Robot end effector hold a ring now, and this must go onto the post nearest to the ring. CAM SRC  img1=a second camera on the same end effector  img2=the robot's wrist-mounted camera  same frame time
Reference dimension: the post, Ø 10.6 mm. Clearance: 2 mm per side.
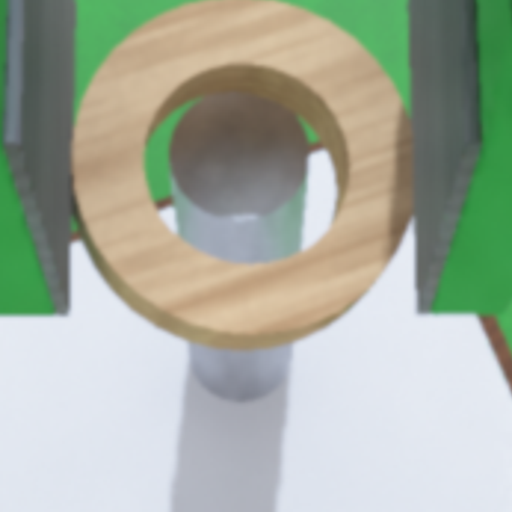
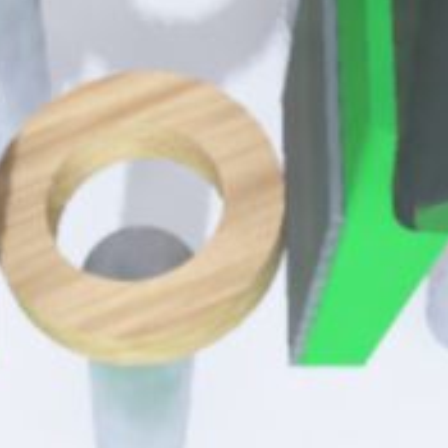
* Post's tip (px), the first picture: (239, 153)
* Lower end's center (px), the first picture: (237, 187)
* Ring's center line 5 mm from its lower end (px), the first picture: (246, 165)
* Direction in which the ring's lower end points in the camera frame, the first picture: [-0.13, 0.15, 0.98]
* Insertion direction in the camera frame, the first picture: [0.00, 0.23, 0.97]
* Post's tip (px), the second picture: (140, 282)
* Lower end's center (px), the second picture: (142, 234)
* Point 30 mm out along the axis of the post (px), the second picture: (141, 110)
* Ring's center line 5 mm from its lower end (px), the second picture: (134, 204)
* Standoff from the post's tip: 2 mm
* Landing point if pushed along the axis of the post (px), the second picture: (142, 243)
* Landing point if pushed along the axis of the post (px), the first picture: (237, 198)

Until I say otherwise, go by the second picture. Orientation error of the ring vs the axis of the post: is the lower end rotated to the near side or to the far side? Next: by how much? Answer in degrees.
Near side, 5 deg

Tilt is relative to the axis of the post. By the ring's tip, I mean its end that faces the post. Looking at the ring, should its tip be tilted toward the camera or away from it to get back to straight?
away

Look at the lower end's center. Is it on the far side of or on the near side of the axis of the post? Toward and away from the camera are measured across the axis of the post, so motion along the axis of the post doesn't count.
Far side
